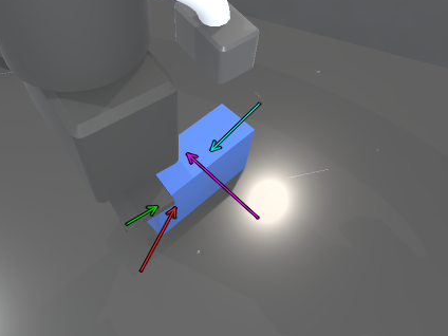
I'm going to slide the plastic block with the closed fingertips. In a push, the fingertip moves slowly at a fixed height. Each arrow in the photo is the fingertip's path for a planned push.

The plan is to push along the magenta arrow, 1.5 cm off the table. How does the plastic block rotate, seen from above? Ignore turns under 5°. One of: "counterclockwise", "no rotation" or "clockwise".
counterclockwise
